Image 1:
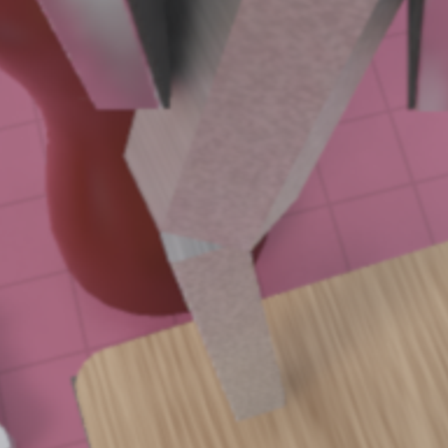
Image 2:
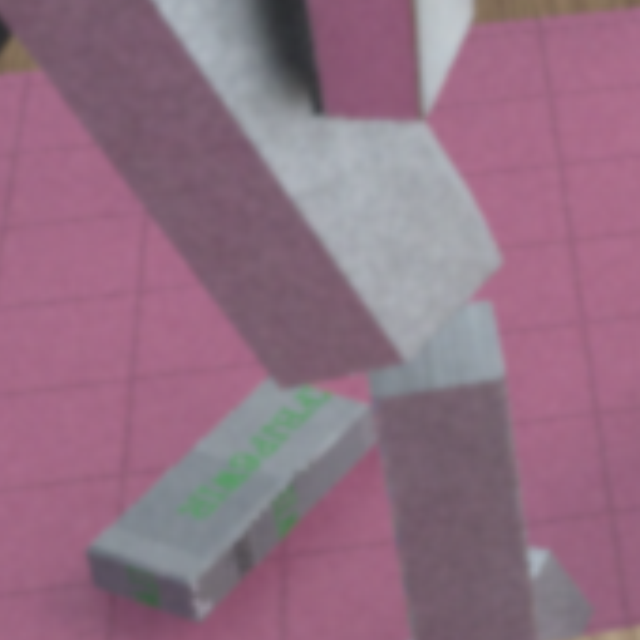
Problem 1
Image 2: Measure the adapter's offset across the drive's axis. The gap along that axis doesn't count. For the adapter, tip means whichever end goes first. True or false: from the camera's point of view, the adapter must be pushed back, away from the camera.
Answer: True

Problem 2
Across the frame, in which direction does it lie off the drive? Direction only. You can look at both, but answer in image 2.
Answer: left

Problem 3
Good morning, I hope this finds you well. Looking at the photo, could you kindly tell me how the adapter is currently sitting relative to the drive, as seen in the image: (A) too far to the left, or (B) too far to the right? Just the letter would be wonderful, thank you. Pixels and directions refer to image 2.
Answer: A

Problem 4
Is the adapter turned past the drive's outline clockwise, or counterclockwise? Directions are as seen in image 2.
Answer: counterclockwise

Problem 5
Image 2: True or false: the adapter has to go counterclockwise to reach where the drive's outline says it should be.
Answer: False.

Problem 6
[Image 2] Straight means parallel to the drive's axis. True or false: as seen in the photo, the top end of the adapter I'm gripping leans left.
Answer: True

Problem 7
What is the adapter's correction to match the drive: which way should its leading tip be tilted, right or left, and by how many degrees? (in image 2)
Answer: Left, 21 degrees

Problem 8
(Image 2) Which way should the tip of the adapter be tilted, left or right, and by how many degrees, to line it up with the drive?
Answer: Left, 21 degrees
